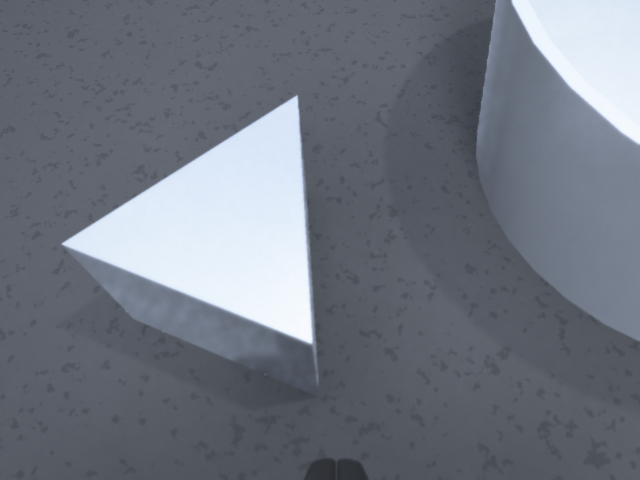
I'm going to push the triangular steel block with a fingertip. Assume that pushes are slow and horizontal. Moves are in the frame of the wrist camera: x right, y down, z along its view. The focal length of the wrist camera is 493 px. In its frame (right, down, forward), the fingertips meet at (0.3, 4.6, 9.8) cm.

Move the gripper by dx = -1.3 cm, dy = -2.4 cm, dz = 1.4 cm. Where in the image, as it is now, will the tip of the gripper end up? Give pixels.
(276, 335)

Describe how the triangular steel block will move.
It slides, and turns counterclockwise by about 10° (seen from above).

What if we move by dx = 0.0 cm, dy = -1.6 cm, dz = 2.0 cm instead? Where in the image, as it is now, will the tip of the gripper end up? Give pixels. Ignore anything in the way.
(333, 365)

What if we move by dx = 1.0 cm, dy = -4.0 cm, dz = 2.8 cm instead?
(370, 264)

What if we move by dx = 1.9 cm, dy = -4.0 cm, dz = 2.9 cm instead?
(407, 262)
